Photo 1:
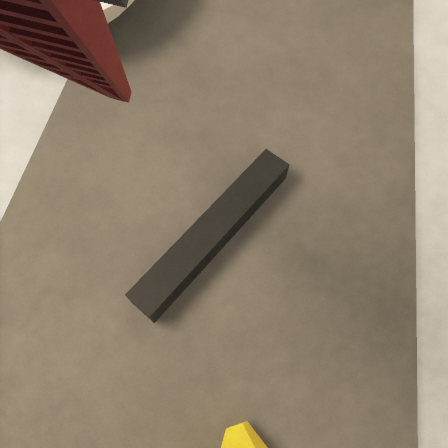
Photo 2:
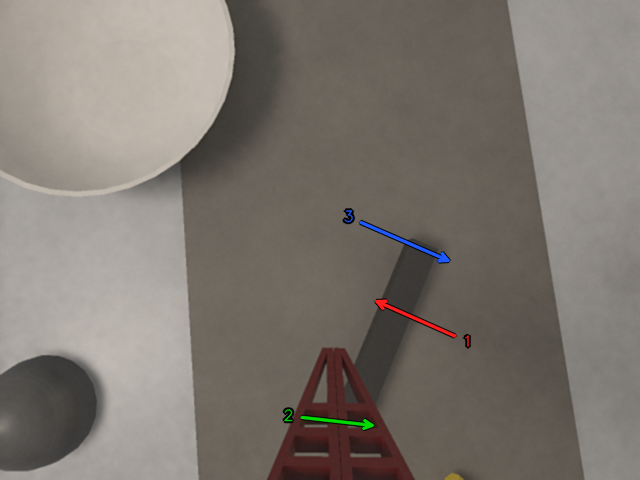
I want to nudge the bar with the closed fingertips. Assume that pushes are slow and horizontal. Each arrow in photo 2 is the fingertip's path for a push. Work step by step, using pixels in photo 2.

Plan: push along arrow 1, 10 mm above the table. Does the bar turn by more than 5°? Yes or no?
Center of mass: [386, 329]
Path: [454, 335] to [377, 301]
Looking along the push, its line passes 15 mm right of the center of mass.
Pushing on the right turns it counterclockwise.
Answer: Yes
